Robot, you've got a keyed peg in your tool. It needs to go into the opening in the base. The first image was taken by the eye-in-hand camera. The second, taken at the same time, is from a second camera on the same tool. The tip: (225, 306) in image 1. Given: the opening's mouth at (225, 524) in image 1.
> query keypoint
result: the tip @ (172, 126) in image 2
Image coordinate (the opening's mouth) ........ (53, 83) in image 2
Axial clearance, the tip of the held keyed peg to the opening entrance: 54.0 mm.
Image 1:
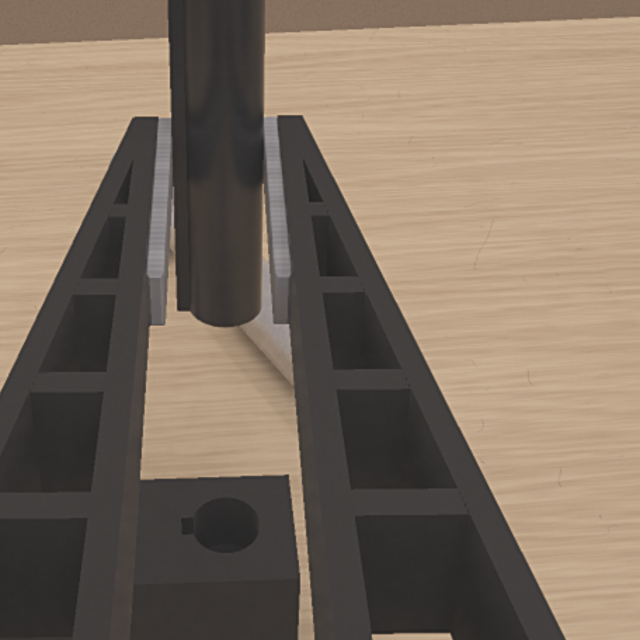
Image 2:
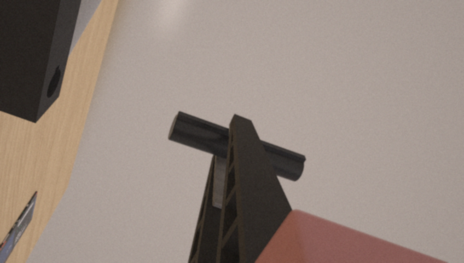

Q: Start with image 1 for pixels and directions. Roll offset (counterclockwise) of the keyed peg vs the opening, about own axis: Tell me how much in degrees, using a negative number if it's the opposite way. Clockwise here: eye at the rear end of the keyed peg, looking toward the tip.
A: -1.7
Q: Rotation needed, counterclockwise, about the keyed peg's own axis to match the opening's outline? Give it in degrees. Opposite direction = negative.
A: 1.7
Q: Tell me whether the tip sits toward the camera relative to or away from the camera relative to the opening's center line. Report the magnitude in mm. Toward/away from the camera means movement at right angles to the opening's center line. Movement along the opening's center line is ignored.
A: Away, 1.3 mm
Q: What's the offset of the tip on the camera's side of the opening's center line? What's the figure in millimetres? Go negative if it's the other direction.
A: -1.3
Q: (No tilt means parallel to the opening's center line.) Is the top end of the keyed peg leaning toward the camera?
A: No
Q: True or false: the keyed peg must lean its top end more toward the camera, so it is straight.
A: True
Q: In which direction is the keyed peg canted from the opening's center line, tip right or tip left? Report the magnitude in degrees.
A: 0.0°
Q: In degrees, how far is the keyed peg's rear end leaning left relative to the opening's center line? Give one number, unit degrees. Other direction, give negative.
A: 0.0
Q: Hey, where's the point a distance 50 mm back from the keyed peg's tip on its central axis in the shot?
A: (223, 40)
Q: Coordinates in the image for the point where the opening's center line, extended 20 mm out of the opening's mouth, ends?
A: (225, 452)
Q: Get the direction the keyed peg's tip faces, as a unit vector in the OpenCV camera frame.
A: [0.01, 0.89, 0.45]
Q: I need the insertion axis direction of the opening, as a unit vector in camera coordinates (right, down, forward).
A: [0.01, 0.86, 0.51]
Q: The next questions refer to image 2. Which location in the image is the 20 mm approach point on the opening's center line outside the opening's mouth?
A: (99, 100)
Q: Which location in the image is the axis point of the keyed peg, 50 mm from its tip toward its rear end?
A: (267, 159)
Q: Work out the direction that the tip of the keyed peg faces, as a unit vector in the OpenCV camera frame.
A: [-0.91, -0.32, -0.26]
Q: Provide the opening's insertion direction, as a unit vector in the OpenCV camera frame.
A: [-0.91, -0.35, -0.21]
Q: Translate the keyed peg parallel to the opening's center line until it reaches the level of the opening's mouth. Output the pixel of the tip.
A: (55, 82)
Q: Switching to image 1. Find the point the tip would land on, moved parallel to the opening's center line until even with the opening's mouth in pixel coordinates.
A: (226, 519)
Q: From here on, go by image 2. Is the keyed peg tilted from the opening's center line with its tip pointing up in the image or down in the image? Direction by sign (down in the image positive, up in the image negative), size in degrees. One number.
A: 1.7
